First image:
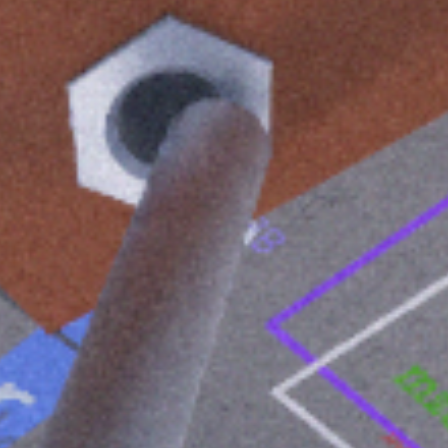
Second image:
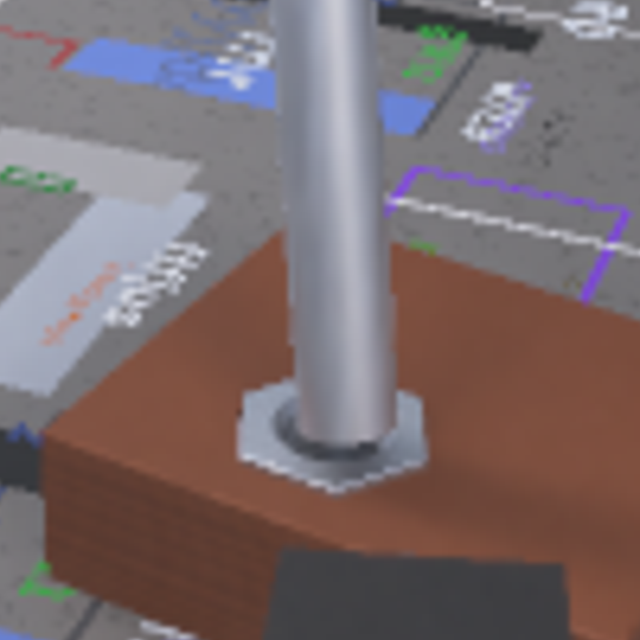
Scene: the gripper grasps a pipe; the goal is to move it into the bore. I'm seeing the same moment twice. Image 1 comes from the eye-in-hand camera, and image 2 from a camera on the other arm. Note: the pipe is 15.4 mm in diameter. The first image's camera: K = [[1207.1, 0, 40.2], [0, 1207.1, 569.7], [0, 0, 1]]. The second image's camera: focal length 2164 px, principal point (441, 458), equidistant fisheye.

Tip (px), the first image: (217, 149)
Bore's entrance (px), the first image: (171, 127)
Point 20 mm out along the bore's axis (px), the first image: (177, 212)
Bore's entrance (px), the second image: (333, 425)
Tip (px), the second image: (348, 425)
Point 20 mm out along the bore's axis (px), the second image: (339, 317)
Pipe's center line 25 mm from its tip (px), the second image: (338, 269)
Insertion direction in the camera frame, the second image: [-0.07, 0.81, 0.59]
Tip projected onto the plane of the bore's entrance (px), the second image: (347, 448)
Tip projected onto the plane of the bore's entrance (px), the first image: (215, 131)
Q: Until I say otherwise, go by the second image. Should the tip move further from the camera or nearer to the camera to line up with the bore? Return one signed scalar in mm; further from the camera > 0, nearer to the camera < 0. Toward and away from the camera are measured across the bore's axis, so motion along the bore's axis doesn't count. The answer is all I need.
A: +6.0
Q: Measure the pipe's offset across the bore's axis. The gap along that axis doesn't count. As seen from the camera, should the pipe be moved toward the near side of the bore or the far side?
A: far
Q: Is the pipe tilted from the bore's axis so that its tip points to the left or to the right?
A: Right
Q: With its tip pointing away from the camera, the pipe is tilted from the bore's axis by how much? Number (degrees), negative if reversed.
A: -14
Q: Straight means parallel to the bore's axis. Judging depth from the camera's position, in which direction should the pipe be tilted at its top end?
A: Toward the camera's position
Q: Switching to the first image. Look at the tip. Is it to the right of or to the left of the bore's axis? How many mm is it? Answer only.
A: Right, 6.3 mm
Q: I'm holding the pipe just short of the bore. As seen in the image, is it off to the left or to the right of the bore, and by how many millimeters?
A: To the right, 6.3 mm
